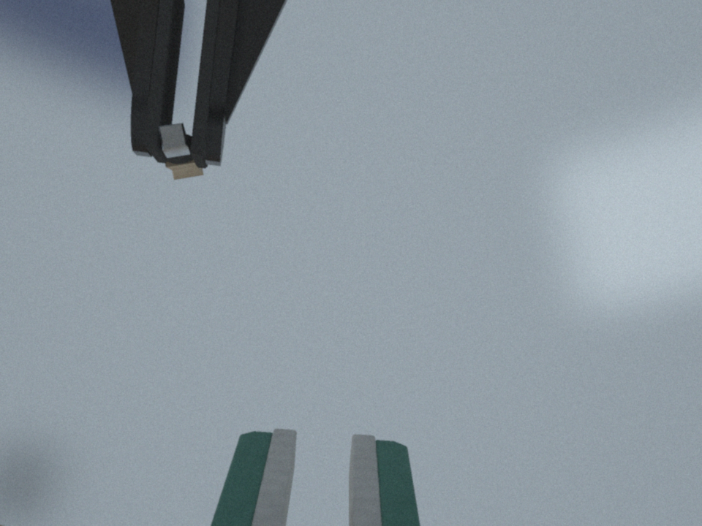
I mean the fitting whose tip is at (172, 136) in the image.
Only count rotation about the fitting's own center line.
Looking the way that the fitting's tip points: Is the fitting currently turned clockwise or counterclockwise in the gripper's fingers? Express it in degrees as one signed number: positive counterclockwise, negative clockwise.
-17
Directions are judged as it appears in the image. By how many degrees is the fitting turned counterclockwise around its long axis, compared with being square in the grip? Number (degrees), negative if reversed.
17
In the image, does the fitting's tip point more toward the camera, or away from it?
toward
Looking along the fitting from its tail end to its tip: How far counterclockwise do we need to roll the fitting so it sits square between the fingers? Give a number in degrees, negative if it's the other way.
17
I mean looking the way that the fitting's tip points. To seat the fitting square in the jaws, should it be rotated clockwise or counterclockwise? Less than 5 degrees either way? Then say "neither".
counterclockwise
